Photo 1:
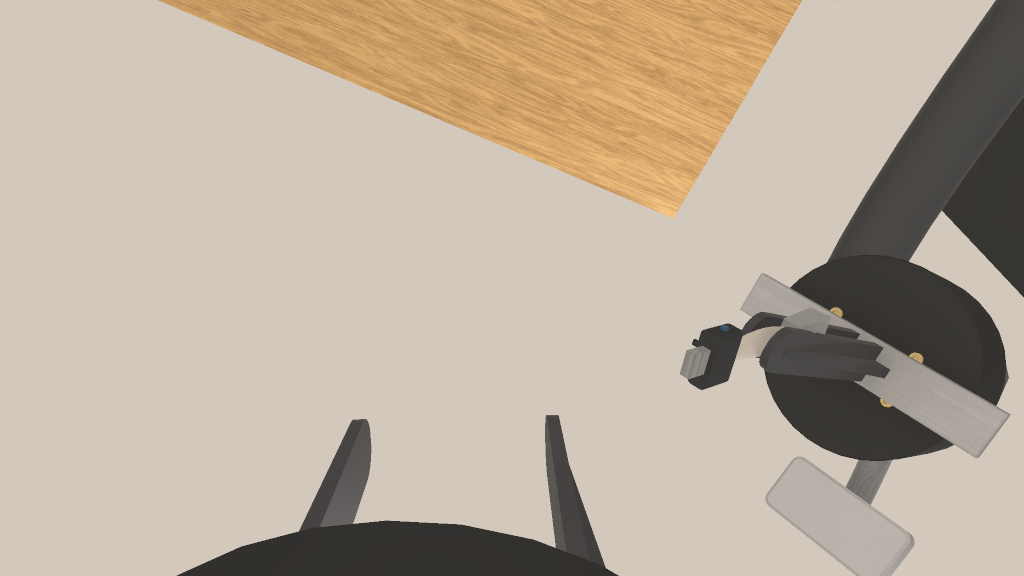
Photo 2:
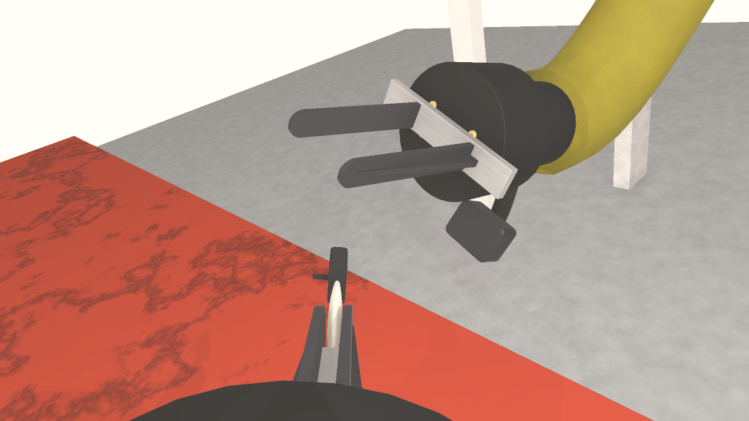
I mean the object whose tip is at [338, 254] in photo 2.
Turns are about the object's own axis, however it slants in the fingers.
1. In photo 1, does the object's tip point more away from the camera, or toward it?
Toward
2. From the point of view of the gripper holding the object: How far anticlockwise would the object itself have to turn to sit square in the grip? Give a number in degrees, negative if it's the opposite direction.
6
